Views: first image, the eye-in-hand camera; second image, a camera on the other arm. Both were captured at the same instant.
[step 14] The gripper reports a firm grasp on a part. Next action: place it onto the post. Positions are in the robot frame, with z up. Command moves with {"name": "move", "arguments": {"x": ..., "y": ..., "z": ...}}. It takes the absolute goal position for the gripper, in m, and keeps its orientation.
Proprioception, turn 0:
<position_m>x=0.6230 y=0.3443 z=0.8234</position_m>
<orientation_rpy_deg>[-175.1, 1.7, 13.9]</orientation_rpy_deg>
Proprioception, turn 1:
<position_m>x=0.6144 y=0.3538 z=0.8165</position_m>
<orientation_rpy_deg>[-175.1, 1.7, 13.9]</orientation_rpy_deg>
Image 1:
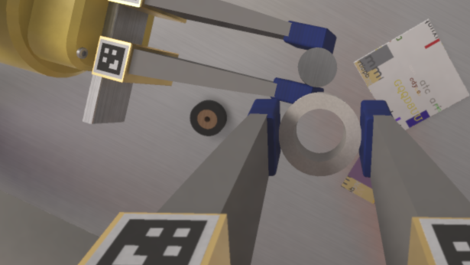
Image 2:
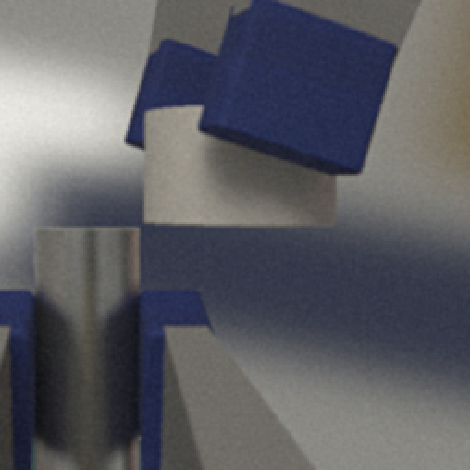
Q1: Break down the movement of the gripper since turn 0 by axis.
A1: x=-0.0086 y=0.0095 z=-0.0069
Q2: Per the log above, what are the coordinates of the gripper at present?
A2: x=0.6144 y=0.3538 z=0.8165
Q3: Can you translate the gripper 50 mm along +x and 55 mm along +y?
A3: {"name": "move", "arguments": {"x": 0.6644, "y": 0.4088, "z": 0.8165}}
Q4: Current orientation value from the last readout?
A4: [-175.1, 1.7, 13.9]
